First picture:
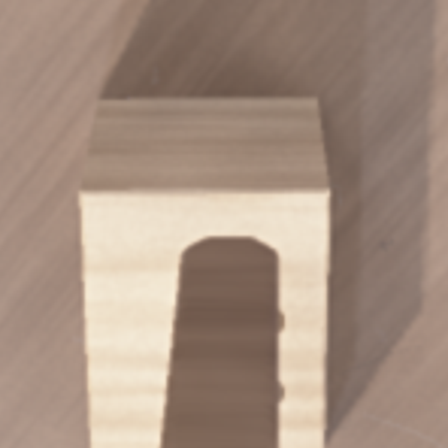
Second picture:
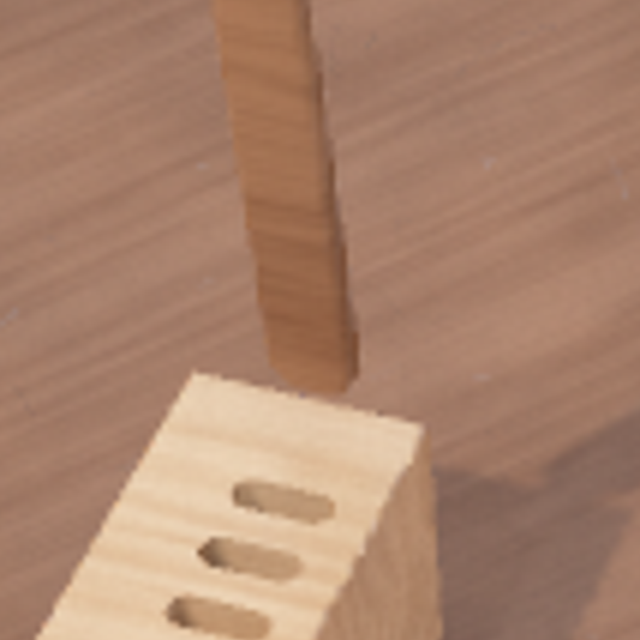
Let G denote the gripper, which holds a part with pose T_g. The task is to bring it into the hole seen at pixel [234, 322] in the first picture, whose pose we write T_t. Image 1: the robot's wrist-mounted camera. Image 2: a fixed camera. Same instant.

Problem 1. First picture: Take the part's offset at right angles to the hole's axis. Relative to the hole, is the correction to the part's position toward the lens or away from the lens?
Away from the lens

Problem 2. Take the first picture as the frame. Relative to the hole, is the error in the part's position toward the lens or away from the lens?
Toward the lens

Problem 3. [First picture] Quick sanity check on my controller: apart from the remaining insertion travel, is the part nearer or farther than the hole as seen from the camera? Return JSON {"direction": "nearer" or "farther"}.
{"direction": "nearer"}

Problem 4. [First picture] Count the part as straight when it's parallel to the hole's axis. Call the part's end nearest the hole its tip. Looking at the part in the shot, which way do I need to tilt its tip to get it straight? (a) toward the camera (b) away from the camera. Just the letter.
b

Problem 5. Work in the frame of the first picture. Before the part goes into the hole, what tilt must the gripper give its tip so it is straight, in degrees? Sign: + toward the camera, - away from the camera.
-3°

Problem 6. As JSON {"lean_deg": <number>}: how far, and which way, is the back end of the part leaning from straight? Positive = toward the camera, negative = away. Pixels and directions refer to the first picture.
{"lean_deg": -3}
